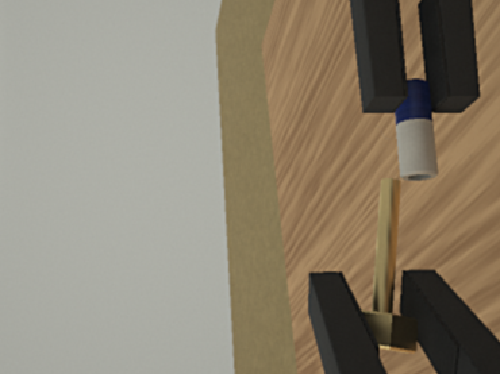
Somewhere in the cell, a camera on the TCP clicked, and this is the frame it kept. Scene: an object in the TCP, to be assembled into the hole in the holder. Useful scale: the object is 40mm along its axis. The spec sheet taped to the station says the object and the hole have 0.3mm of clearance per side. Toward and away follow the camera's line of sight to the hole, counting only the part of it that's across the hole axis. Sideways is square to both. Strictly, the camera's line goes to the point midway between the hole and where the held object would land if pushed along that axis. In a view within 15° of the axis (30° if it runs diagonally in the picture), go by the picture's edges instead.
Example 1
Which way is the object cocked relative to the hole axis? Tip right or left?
Right

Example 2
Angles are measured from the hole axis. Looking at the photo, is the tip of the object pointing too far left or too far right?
It's pointing too far right.

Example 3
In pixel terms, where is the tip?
(390, 180)

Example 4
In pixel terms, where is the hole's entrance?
(419, 176)

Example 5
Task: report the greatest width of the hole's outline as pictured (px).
24 px

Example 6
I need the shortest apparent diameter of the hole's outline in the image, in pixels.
5 px

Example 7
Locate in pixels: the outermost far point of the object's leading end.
(391, 183)

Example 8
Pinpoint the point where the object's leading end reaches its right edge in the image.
(401, 181)

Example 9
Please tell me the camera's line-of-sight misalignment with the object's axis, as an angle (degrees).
74°

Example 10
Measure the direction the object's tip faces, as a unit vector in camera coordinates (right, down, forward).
[0.16, -0.95, 0.26]

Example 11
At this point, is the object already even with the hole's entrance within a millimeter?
Yes

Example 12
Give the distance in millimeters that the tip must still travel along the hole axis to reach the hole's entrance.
0 mm

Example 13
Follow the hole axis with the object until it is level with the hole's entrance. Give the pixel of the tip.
(390, 179)

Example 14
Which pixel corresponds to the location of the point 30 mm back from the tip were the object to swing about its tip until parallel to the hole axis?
(401, 306)
